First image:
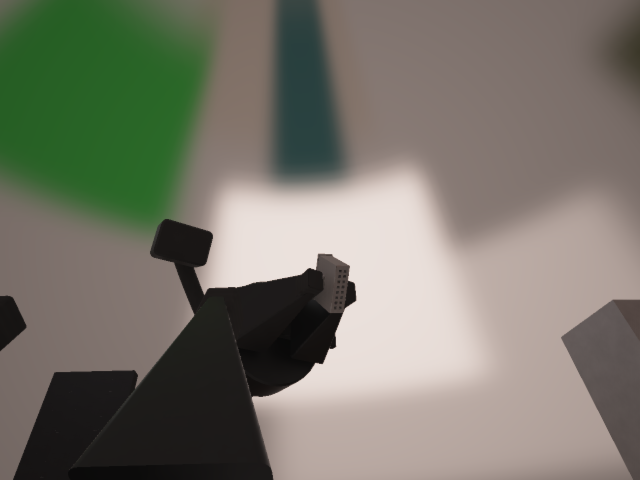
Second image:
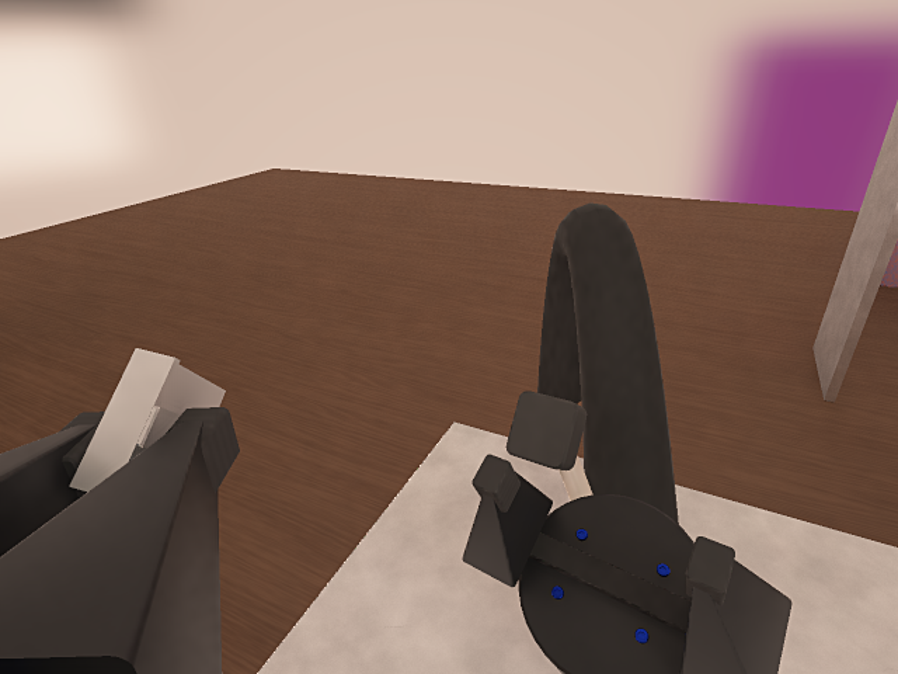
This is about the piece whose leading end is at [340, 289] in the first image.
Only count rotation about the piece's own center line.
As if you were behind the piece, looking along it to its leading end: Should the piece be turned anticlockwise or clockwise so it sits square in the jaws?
Anticlockwise
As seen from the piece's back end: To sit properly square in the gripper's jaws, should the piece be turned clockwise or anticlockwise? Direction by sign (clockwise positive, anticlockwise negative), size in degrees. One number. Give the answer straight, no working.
-16
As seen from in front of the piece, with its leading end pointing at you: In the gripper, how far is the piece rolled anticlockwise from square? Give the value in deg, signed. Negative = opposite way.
16
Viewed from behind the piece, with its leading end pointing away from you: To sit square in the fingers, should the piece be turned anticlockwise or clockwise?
Anticlockwise
